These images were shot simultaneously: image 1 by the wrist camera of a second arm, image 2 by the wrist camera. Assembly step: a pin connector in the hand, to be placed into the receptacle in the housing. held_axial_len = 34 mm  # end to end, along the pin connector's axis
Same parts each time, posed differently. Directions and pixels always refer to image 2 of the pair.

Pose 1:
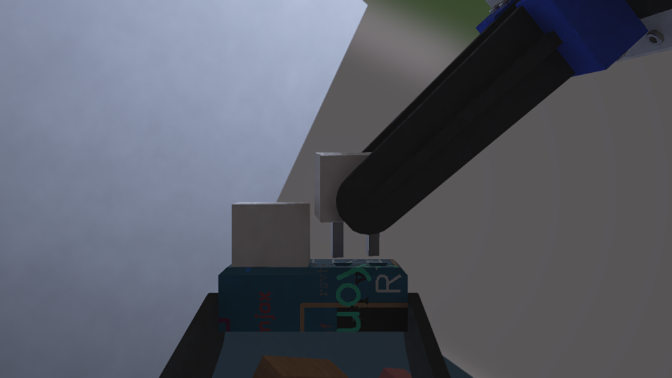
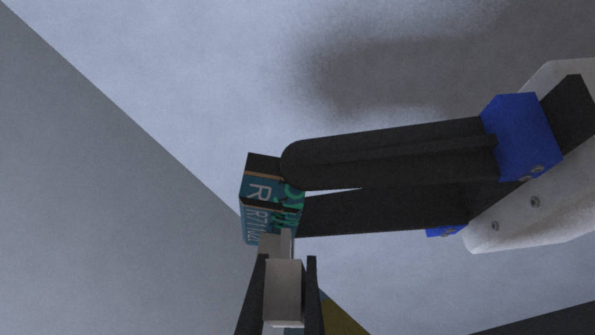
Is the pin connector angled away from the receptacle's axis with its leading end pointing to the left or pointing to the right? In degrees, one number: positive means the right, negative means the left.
-8

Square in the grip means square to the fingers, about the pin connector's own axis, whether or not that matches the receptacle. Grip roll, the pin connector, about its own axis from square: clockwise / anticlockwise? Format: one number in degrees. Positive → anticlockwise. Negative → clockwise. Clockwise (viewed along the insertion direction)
+5

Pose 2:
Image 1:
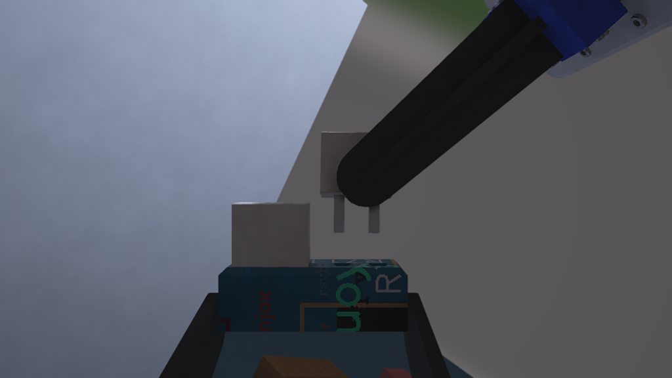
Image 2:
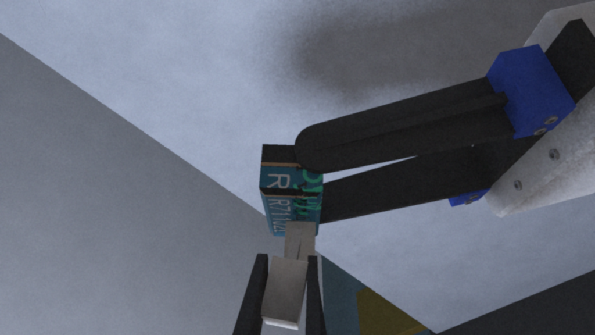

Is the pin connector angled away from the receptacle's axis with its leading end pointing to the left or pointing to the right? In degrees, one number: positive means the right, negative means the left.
+8

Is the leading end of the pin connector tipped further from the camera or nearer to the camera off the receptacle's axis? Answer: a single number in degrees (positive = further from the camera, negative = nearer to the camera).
+1

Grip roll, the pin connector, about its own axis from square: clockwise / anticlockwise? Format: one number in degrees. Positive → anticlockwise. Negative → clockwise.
0

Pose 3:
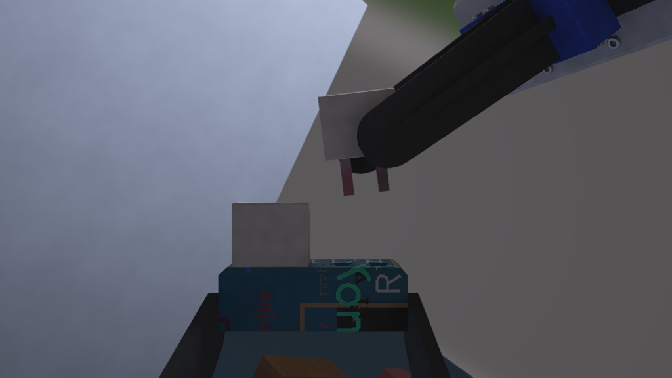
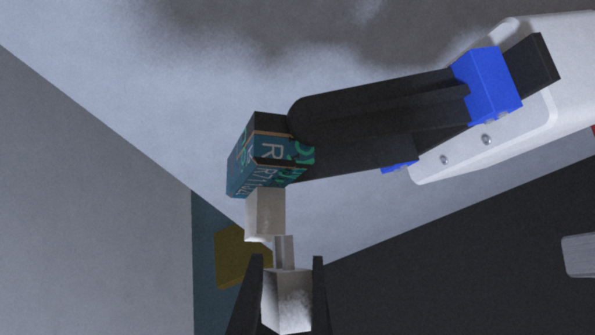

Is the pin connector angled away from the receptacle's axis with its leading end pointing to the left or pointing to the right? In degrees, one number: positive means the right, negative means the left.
-3

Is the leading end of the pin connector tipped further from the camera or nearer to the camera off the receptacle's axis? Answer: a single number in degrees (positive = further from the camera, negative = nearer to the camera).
-8

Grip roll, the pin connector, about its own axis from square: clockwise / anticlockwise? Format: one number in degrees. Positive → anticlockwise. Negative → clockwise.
-20

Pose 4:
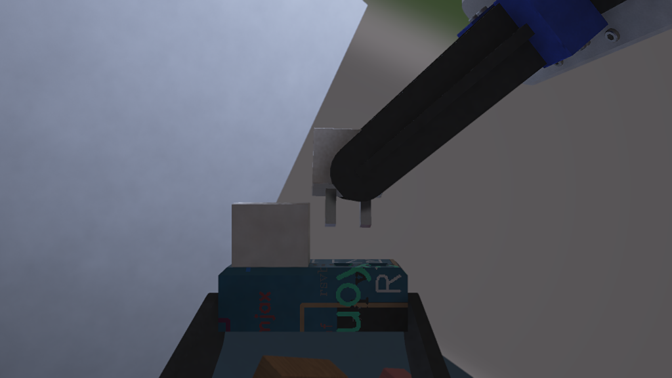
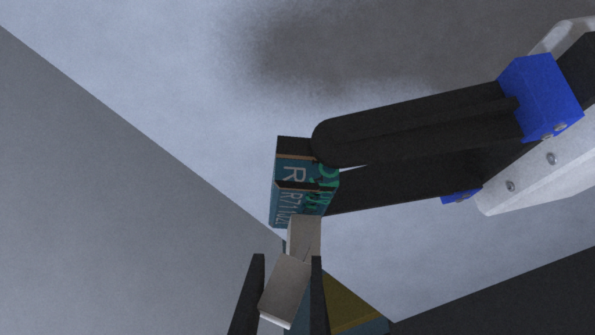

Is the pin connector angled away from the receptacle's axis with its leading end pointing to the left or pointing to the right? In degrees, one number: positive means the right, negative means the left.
+20

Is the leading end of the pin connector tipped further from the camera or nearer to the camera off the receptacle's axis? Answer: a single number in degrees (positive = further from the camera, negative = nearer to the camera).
+3

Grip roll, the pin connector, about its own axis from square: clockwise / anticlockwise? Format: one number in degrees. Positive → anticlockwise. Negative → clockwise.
-4

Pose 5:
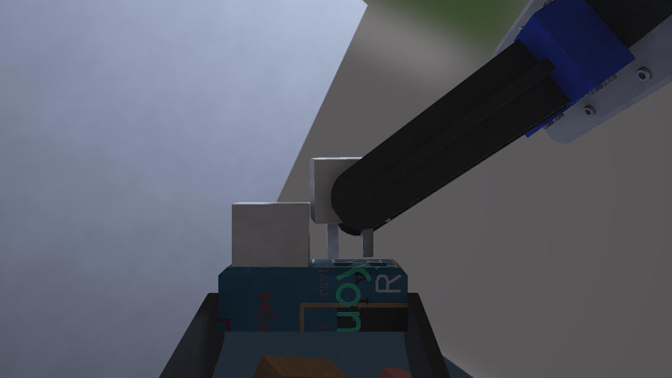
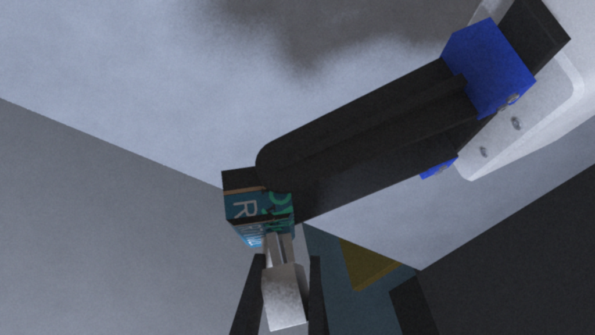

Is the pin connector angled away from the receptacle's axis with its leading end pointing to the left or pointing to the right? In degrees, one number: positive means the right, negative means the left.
-5

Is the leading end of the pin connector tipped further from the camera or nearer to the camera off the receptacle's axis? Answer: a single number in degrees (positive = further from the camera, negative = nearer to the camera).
0

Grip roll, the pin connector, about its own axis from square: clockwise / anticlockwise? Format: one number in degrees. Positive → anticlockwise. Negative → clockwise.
+9
